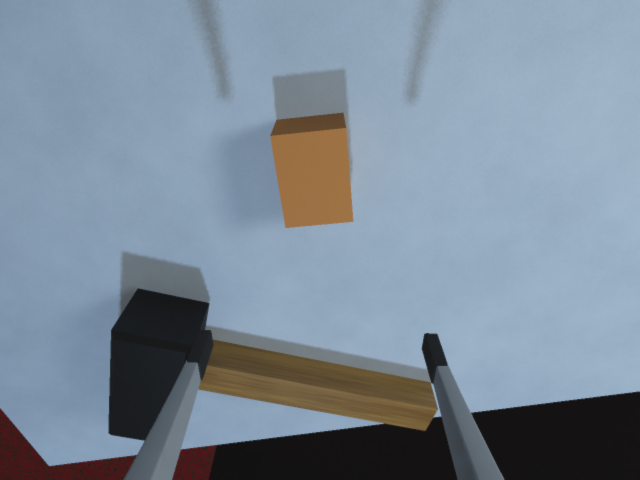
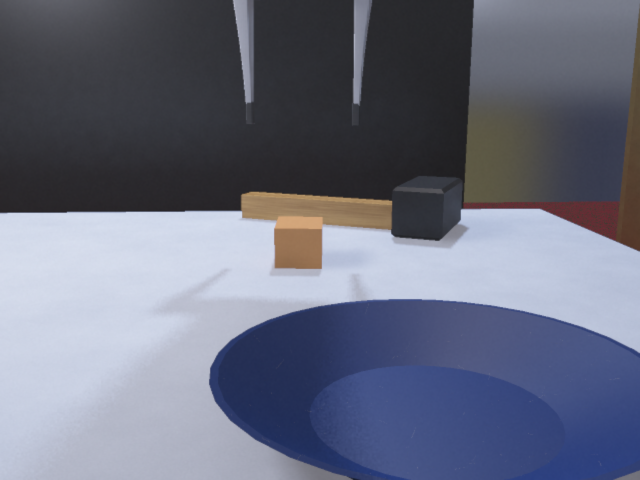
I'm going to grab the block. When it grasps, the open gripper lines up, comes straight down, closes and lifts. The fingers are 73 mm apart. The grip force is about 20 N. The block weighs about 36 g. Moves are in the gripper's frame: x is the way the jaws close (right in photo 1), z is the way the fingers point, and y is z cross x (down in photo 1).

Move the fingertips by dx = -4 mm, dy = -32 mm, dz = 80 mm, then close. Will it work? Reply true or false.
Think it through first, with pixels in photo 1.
Open fingertips: (235, 168) and (389, 171)
Their height above the table: 14 mm
Way in: clear.
The fingers overlap it by 14 mm from their tips.
Width at the pads: 32 mm
Once gripped, the pads press on it about 5° from head-on.
Weight: about 36 g
Center of mass: (314, 170), 0 mm horizontally from the middle of where it's gripped
The pads can hold that.
Answer: true

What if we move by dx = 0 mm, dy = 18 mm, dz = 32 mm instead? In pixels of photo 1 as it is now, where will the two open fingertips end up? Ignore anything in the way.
(233, 318) and (402, 321)

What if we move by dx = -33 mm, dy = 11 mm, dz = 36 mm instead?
(158, 298) and (327, 300)
